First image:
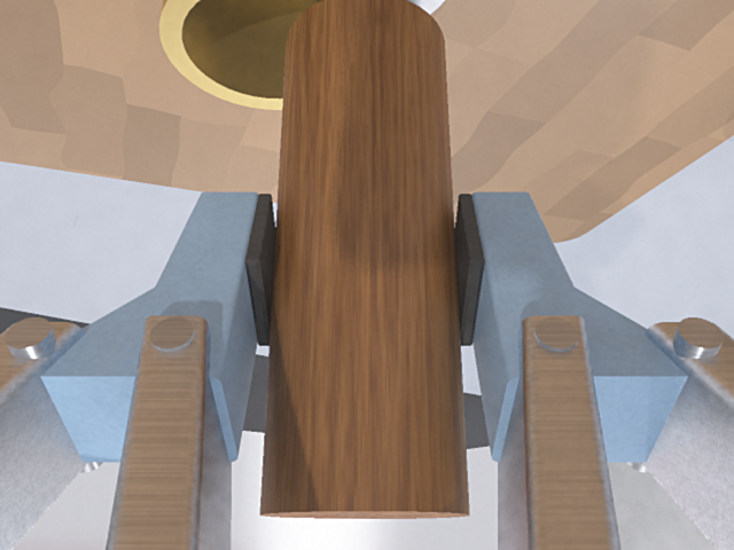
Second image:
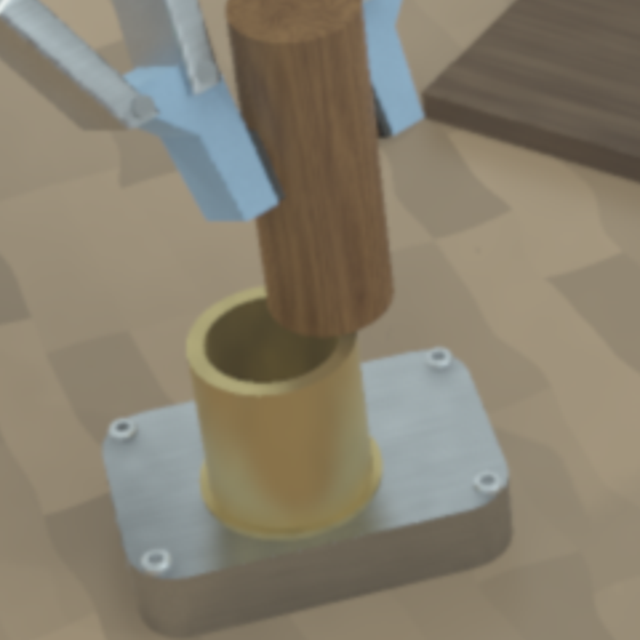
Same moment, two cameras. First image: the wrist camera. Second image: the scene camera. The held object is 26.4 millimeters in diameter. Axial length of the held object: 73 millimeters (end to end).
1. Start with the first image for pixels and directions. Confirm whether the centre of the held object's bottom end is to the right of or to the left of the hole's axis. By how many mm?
Right, 16.4 mm
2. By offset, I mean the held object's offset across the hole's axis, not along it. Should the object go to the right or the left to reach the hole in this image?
The left
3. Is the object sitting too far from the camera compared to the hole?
No
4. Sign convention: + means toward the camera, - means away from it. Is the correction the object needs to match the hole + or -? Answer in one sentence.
The correction is -.
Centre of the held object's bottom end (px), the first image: (365, 51)
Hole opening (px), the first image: (267, 48)
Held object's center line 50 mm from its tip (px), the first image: (365, 340)
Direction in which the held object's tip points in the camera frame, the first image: [0.00, -0.93, 0.37]
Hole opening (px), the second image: (271, 338)
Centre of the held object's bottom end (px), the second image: (330, 296)
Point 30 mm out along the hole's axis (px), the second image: (255, 224)
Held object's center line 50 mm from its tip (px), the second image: (306, 101)
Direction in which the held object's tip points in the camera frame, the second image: [0.03, 0.79, 0.62]
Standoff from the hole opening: 1.1 mm
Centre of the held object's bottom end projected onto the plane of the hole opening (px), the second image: (331, 300)
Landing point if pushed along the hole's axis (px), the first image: (365, 46)
